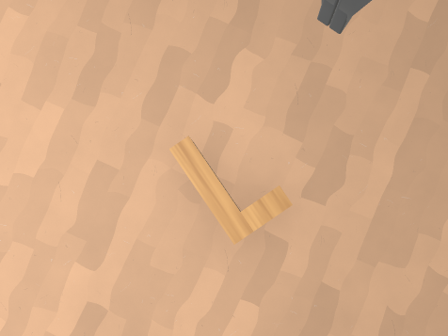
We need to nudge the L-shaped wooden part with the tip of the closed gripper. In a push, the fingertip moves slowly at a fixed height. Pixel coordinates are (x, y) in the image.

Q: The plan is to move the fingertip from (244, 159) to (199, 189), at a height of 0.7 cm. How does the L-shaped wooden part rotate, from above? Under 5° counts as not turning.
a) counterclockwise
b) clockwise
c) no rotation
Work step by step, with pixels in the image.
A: In the image, it goes mostly left.
The center of mass is at (228, 196).
The push's line passes above the center of mass.
Pushing left, above the center of mass, turns it counterclockwise.
Answer: a
